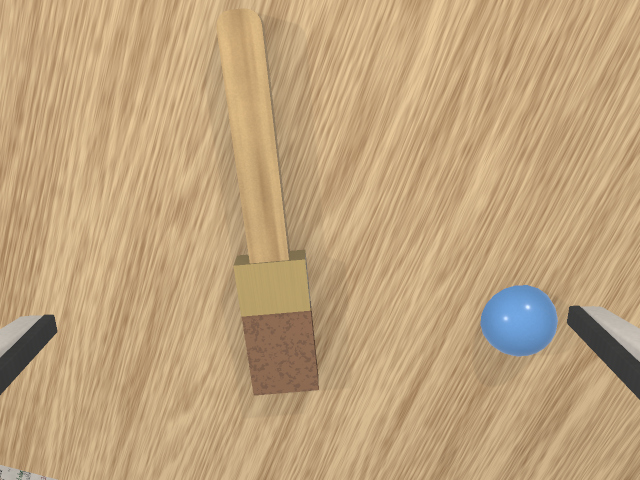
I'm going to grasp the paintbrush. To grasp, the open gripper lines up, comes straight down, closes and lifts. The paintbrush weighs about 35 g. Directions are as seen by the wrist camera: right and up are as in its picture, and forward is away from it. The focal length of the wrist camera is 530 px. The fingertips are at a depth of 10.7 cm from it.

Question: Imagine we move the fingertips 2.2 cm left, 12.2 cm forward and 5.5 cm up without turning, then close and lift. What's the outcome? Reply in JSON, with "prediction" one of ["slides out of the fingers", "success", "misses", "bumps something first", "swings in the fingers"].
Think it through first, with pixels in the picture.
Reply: Open fingertips: (145, 151) and (384, 148)
Their height above the table: 0.8 cm
Way in: clear.
The fingers overlap it by 0.4 cm from their tips.
Width at the pads: 1.7 cm
Once gripped, the pads press on it head-on.
Weight: about 35 g
Center of mass: (268, 245), 4.5 cm horizontally from the middle of where it's gripped
The pads can hold that.
Answer: {"prediction": "success"}
